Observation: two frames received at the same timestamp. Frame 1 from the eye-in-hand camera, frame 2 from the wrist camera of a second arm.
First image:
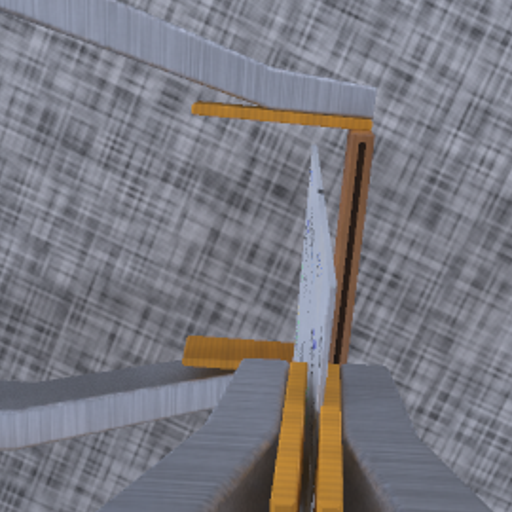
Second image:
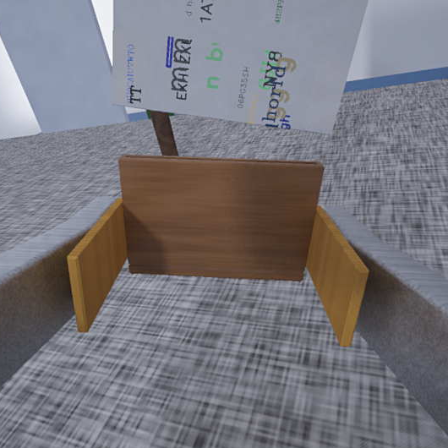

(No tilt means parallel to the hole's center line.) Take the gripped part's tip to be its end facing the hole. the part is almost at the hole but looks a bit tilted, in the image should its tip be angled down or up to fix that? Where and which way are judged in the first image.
its tip should be angled down.
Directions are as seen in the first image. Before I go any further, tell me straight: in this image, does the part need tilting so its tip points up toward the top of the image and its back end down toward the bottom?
No
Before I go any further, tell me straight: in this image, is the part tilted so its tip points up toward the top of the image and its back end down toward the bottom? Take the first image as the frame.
Yes
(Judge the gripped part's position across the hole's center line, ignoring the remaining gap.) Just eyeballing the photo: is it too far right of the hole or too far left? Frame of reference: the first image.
It's too far left.
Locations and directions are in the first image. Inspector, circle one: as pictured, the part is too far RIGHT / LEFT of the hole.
Left
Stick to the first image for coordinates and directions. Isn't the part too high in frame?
Yes
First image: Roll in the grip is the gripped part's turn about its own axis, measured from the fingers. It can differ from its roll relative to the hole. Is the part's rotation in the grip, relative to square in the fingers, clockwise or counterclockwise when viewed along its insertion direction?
Clockwise
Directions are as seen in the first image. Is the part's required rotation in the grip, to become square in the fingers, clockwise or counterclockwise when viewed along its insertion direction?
Counterclockwise
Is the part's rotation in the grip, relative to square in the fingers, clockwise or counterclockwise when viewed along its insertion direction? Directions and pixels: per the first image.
Clockwise
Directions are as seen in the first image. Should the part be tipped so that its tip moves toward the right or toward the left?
Its tip should move toward the right.
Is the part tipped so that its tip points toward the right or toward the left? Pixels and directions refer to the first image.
Its tip points toward the left.
